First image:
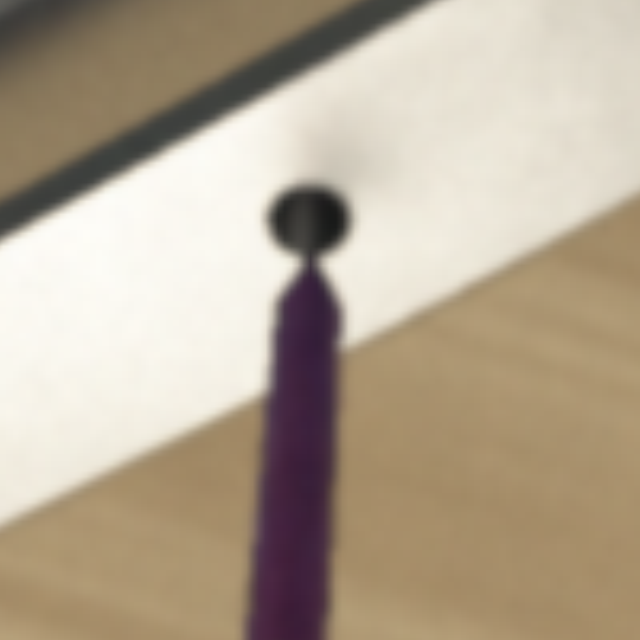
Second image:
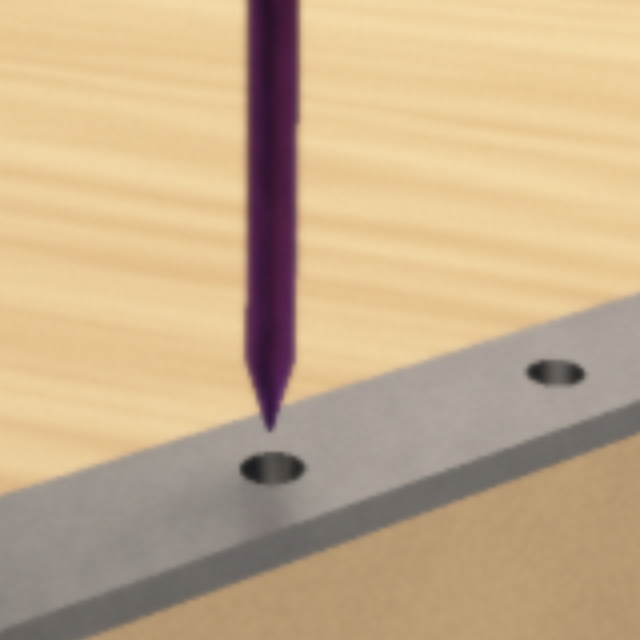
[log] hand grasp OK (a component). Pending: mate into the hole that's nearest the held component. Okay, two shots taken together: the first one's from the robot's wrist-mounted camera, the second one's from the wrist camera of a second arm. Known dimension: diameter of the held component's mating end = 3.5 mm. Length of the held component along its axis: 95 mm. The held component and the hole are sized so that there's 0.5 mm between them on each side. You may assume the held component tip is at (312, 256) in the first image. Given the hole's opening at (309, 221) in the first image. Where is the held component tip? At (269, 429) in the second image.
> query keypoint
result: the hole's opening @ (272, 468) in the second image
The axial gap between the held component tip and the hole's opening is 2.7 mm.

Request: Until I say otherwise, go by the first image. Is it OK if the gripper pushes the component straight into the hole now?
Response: Yes. It's lined up and straight, so guide it straight in.
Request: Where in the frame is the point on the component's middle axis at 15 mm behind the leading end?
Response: (301, 423)
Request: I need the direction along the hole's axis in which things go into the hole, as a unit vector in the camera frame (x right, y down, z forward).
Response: [0.10, -0.30, 0.95]
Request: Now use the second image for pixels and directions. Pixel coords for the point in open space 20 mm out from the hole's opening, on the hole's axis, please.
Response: (274, 197)
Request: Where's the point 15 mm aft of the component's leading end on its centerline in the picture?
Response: (271, 226)
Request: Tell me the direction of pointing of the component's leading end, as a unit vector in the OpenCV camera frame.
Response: [-0.03, 0.96, 0.27]
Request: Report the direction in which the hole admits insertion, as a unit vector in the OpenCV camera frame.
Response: [-0.03, 0.96, 0.27]
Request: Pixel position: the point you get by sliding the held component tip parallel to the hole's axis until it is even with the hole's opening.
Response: (269, 465)
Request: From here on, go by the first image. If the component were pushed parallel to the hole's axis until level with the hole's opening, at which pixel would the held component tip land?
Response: (313, 228)
